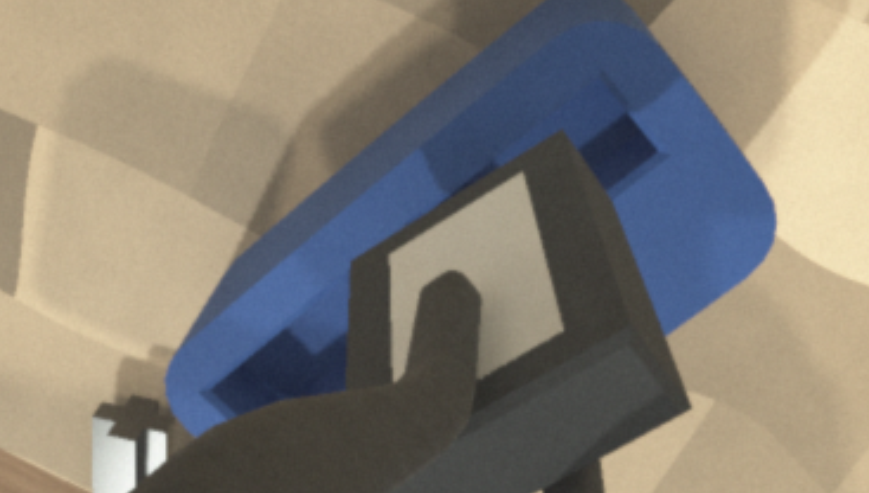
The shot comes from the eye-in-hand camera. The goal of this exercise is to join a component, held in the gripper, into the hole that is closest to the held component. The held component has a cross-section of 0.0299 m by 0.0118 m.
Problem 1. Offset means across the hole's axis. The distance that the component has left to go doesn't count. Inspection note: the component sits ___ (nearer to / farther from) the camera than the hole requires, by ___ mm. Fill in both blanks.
Farther from, 1 mm
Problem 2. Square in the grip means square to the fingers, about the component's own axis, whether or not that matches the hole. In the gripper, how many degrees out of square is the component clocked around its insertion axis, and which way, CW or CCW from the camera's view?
4° CW
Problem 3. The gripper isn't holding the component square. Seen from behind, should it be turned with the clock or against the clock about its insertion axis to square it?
It should be turned against the clock.
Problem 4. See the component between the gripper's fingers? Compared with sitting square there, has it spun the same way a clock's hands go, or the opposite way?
It has spun the same way as a clock's hands, by 4°.
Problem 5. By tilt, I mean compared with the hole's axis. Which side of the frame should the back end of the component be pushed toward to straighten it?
Left
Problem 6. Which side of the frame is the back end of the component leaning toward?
Right
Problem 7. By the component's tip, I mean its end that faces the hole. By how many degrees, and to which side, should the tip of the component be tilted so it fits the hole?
6° to the right
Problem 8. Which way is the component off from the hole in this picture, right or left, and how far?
Left, 7 mm
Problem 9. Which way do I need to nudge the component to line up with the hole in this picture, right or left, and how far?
Right, 7 mm
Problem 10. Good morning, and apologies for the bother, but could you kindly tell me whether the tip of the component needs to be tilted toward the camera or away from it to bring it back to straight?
Away
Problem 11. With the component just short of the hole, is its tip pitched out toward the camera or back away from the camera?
Out toward the camera
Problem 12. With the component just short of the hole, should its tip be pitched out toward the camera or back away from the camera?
Back away from the camera
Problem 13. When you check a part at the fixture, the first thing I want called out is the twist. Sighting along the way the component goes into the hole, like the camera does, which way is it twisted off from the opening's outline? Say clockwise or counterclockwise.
clockwise
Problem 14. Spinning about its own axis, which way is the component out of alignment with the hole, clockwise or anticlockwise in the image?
It's out clockwise.
